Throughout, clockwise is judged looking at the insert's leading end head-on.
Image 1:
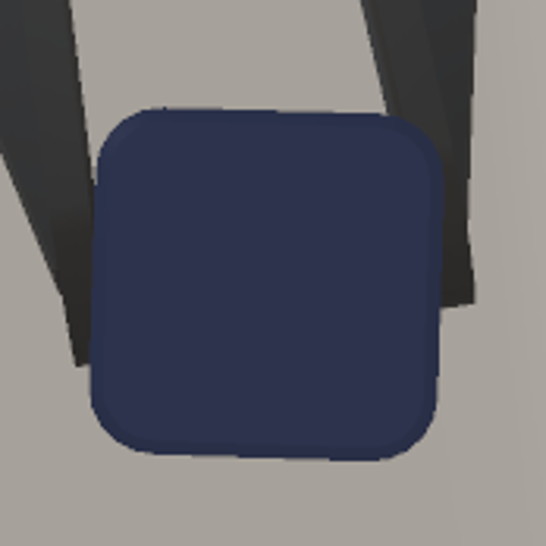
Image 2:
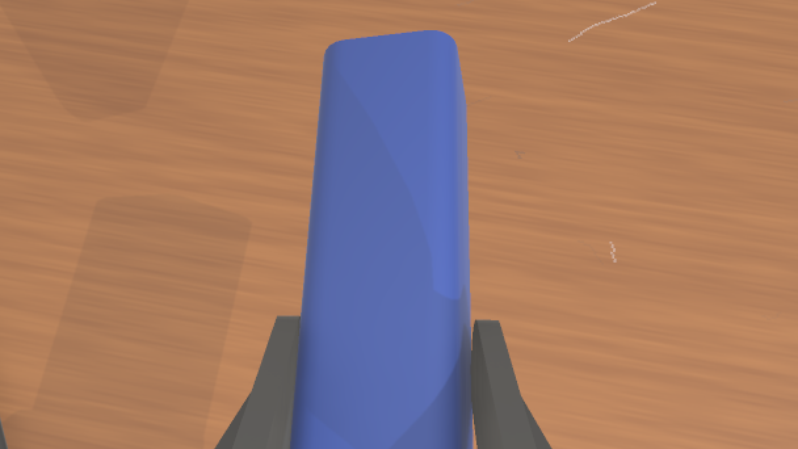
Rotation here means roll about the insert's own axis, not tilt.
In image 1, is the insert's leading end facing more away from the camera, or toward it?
toward
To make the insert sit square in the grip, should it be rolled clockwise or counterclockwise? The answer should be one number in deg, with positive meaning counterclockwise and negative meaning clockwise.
11
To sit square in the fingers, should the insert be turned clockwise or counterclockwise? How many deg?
11 degrees counterclockwise
